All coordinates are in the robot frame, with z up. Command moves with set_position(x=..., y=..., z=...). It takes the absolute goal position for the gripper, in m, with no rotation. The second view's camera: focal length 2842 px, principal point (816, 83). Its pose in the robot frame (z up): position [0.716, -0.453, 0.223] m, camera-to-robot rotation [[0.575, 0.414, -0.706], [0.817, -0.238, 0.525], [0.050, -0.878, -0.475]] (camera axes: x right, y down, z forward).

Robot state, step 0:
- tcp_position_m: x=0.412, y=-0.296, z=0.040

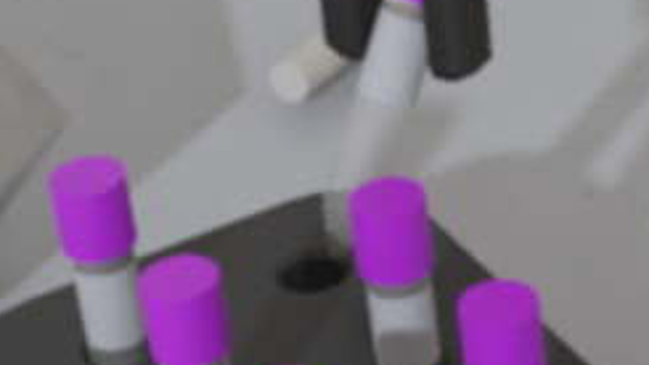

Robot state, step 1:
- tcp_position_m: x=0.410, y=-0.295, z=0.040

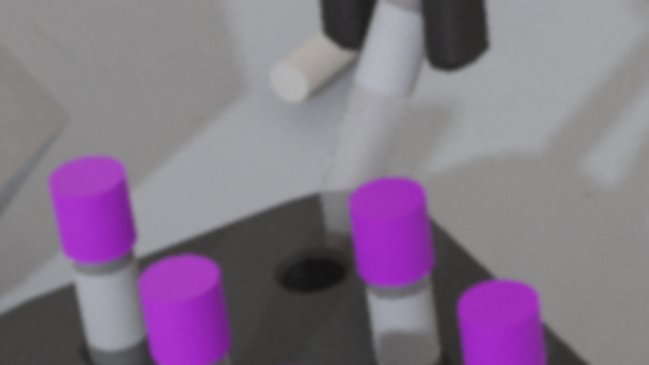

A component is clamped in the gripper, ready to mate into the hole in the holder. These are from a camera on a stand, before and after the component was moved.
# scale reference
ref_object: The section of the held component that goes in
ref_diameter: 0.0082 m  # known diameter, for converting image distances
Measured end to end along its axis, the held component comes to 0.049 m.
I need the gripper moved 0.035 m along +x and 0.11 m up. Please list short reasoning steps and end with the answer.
Now at x=0.410, y=-0.295, z=0.040
Move by x=0.035, y=0.000, z=0.110
x: 0.410 + 0.035 = 0.445
y: -0.295 + 0.000 = -0.295
z: 0.040 + 0.110 = 0.150
Final answer: set_position(x=0.445, y=-0.295, z=0.150)

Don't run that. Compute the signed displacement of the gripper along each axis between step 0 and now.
x=-0.002, y=0.001, z=0.000
